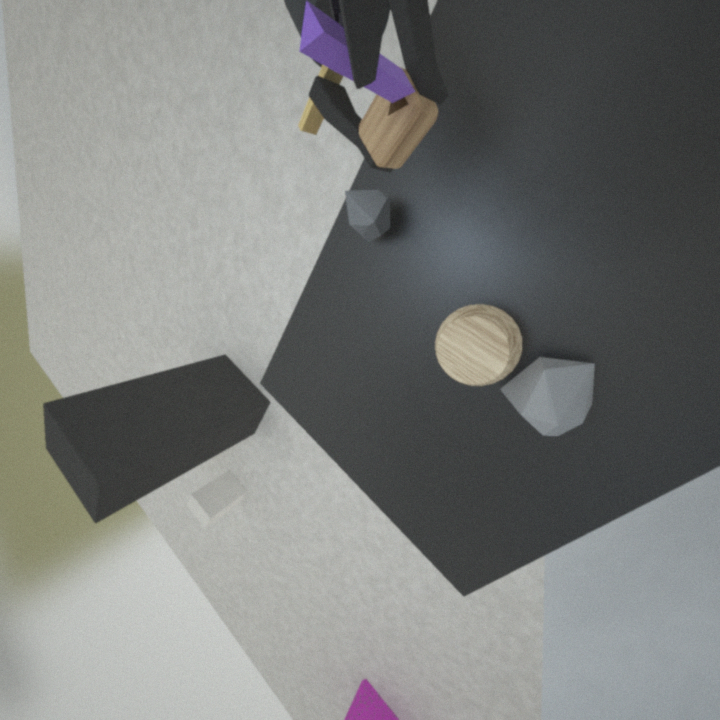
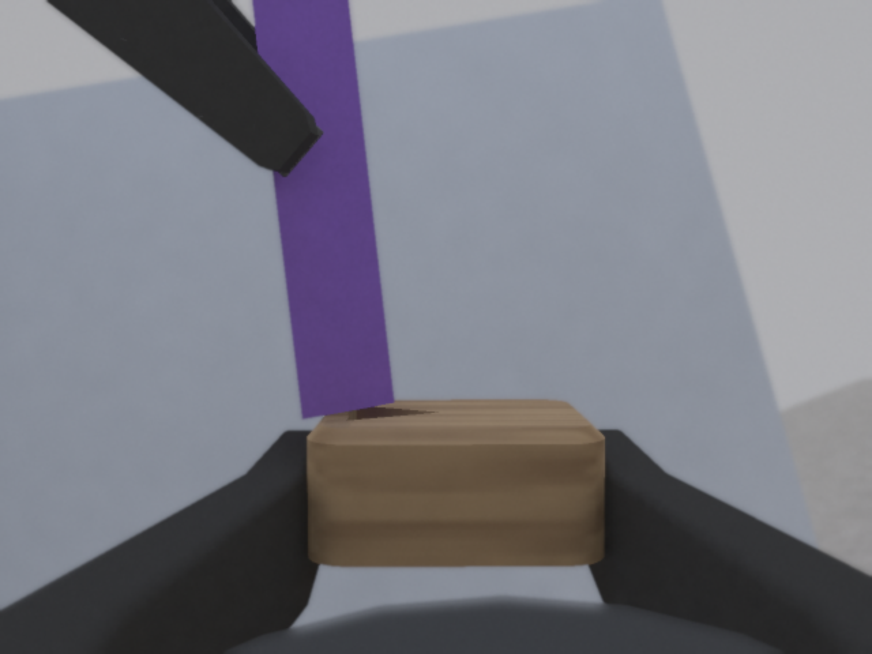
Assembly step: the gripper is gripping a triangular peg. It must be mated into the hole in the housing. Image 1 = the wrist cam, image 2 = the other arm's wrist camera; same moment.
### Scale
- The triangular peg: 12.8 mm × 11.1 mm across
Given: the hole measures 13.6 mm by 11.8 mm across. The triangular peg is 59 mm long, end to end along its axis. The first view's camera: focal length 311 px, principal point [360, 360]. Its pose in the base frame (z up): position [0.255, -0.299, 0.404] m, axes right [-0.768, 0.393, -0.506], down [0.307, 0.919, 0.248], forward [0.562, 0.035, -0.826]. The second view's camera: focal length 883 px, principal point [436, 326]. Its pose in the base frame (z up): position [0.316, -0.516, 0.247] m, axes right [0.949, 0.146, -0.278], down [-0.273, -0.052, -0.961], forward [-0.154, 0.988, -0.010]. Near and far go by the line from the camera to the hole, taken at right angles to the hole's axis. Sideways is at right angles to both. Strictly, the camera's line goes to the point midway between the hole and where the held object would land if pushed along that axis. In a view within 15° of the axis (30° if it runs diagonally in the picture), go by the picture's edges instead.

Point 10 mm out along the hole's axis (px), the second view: [380, 336]
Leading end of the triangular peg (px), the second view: [338, 408]
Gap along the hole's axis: 0.6 mm
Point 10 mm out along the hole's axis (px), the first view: [383, 96]
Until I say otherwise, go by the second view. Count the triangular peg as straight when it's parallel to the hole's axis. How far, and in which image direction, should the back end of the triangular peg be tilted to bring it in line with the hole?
6.2° to the right
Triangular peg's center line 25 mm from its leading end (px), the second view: [315, 217]
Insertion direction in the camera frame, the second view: [0.00, 1.00, 0.05]
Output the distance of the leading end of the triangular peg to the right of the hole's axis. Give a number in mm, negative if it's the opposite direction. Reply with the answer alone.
-5.6
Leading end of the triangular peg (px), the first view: [402, 88]
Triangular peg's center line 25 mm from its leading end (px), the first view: [370, 67]
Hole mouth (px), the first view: [397, 100]
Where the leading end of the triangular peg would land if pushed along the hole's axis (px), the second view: [338, 413]
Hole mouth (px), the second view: [381, 412]
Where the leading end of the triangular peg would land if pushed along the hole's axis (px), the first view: [403, 88]
